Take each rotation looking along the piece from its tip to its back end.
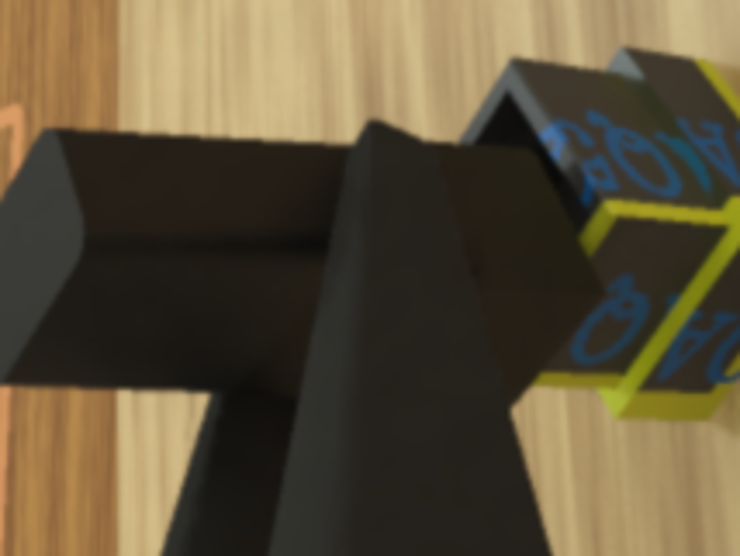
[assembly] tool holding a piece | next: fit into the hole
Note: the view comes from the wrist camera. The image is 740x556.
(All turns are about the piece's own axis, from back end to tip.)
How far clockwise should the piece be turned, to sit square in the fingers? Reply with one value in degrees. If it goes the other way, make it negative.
6

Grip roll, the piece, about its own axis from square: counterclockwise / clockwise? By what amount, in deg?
6° counterclockwise
